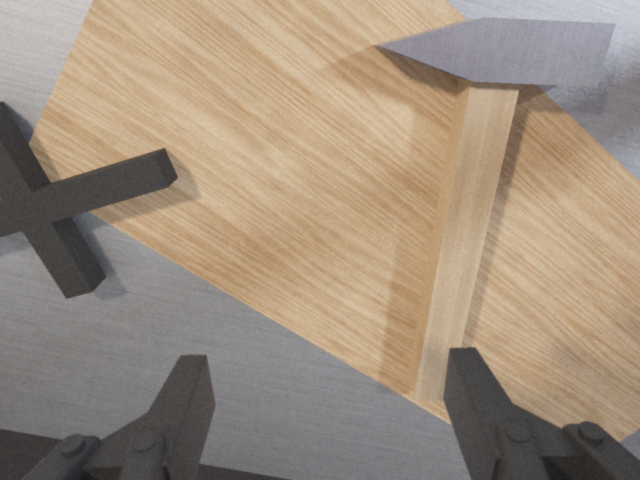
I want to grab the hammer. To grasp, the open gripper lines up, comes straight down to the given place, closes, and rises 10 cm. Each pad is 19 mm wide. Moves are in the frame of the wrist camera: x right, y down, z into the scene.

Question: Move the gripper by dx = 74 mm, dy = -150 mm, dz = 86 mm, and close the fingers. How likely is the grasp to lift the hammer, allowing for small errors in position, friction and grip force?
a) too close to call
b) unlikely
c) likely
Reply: b

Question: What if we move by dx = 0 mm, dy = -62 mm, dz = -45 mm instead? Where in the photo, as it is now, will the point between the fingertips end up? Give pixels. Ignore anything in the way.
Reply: (333, 107)

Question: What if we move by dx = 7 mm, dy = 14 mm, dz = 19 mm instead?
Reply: (348, 403)

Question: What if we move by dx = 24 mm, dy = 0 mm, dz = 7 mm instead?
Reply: (407, 370)

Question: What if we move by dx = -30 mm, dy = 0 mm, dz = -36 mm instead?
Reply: (180, 438)

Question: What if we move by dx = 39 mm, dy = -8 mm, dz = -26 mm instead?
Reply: (509, 378)

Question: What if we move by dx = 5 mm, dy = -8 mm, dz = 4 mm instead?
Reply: (346, 346)

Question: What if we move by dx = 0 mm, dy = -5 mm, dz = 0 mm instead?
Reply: (328, 361)
